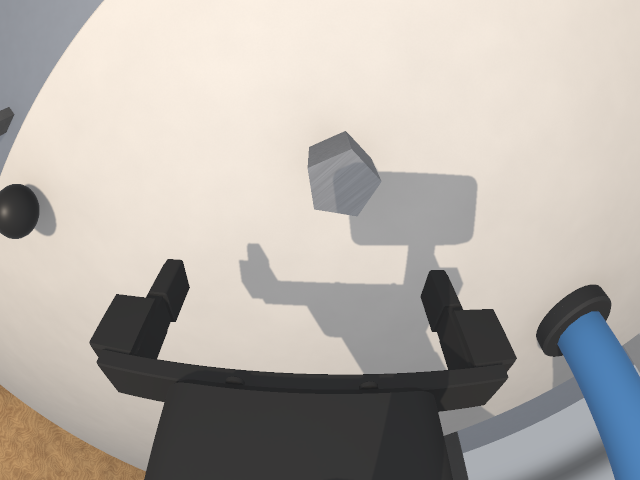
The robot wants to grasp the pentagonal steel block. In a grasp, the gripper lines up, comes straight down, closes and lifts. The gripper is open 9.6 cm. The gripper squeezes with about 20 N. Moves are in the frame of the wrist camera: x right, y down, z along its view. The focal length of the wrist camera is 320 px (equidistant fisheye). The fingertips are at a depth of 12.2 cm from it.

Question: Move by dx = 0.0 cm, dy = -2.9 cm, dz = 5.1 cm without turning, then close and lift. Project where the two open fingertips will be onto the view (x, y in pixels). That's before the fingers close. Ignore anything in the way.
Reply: [223, 212] and [396, 220]

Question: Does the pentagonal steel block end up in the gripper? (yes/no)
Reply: no

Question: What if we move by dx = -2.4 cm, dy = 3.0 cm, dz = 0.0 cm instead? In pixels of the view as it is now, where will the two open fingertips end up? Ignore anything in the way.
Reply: [142, 339] and [363, 356]
